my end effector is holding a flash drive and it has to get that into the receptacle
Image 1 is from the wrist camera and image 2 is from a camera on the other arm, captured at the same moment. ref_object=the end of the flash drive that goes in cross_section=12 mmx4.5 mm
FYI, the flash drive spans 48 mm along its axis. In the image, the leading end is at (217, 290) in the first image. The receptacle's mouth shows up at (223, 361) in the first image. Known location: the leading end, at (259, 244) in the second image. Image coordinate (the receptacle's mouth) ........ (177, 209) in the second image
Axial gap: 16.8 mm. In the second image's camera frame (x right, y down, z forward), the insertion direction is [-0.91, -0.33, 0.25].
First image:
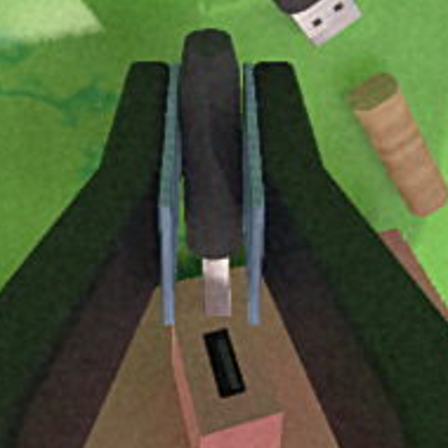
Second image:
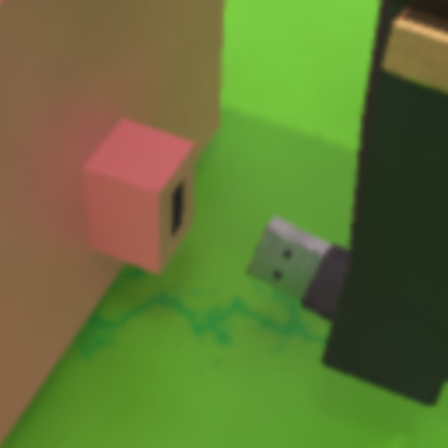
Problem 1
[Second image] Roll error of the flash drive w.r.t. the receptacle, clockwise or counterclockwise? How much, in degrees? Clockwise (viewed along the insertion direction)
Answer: 15.8 deg clockwise

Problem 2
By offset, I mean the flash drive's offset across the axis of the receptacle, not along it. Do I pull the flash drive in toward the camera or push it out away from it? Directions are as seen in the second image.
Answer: Pull it in toward the camera, 2 mm.

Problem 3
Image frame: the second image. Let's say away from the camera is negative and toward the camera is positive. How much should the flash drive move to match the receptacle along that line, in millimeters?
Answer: +2 mm

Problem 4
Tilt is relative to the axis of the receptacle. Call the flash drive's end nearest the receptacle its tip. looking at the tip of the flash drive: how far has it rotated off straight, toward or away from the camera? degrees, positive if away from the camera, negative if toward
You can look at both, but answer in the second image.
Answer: -8.1°

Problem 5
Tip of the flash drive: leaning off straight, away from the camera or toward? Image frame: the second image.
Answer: Toward

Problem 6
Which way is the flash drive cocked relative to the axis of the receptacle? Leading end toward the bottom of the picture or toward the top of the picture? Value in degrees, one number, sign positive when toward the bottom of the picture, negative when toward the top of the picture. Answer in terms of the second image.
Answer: -7.8

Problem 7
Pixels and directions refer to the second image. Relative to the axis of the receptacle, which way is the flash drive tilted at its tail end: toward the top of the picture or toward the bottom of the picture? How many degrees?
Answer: 7.8 deg down
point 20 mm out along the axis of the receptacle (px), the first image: (225, 289)
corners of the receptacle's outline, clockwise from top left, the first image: (201, 334), (227, 327), (247, 391), (220, 399)
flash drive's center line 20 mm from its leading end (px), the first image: (213, 193)
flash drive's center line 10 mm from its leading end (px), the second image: (306, 269)
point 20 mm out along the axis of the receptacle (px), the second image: (274, 244)
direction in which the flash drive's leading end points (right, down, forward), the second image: [-0.88, -0.46, 0.11]
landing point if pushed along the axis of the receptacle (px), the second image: (178, 215)
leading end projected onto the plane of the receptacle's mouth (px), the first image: (216, 350)
